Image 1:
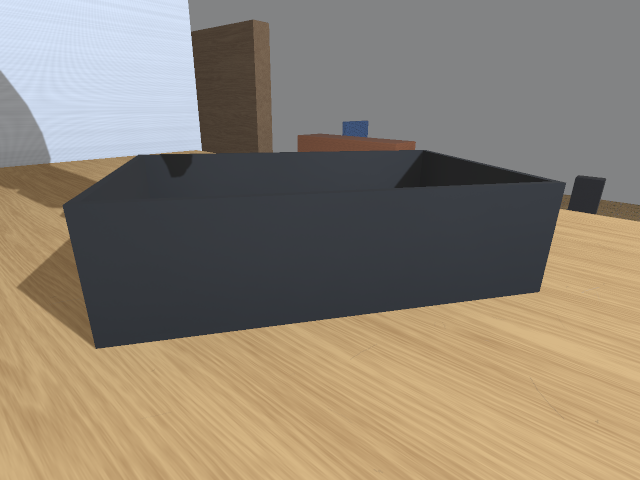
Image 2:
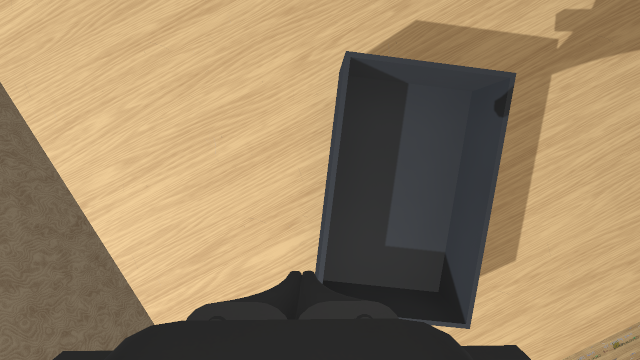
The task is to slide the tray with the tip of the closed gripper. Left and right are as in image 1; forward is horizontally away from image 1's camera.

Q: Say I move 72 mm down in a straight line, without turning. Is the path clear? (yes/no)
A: yes
